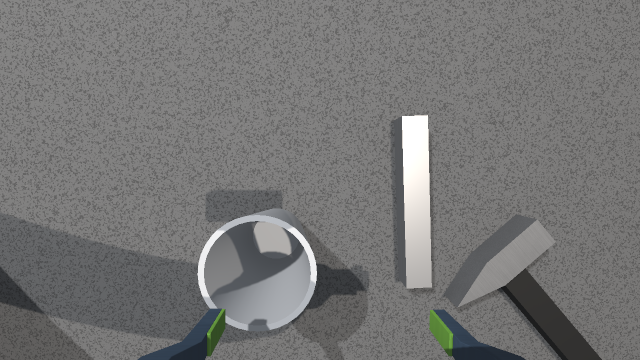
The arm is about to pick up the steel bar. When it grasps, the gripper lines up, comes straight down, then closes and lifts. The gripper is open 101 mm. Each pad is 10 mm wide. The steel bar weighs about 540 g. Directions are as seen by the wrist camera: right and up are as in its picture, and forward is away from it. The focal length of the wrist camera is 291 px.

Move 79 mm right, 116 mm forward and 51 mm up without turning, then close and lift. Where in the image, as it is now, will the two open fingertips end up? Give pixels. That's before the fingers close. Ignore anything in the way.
(356, 198) and (468, 200)

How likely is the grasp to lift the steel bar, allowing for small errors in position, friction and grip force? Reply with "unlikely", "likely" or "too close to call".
likely
